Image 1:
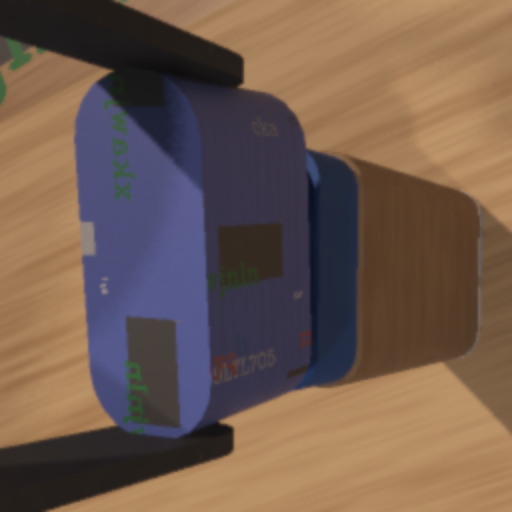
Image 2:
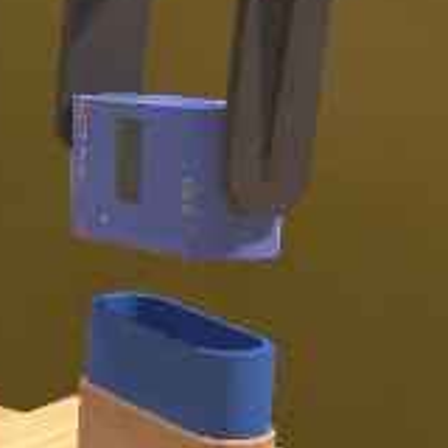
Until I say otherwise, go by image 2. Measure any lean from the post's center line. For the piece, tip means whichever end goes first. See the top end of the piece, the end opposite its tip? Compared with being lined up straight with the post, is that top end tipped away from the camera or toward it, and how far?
Away from the camera, 6 degrees.
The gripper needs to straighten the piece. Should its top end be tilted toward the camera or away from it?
toward
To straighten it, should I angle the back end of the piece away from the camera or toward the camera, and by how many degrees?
Toward the camera, 6 degrees
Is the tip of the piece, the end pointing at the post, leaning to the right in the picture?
Yes
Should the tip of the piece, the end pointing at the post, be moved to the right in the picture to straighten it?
No
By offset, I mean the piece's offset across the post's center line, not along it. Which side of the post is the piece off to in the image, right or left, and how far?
Left, 3 mm
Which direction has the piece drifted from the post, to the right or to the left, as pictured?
It has drifted to the left.
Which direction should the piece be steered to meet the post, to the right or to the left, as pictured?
It should be steered to the right.
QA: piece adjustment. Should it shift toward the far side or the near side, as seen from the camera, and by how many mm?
Far side, 7 mm
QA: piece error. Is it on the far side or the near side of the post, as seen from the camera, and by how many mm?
Near side, 7 mm
